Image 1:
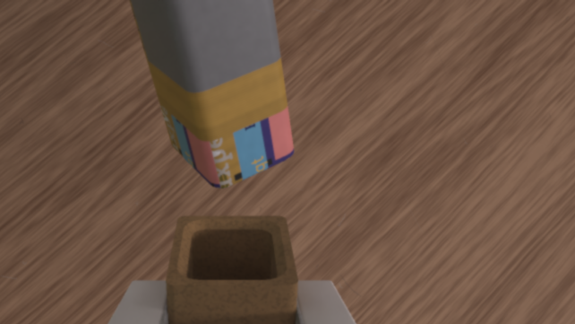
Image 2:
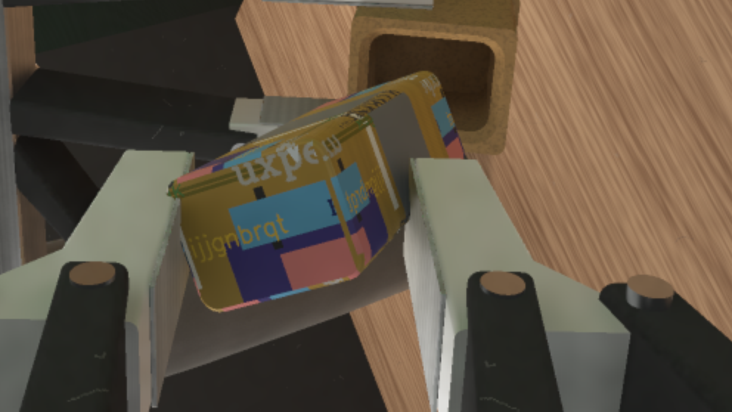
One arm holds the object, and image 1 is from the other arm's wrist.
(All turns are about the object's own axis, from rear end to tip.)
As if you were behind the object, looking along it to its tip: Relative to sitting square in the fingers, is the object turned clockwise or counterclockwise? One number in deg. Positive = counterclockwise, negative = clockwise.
22.9
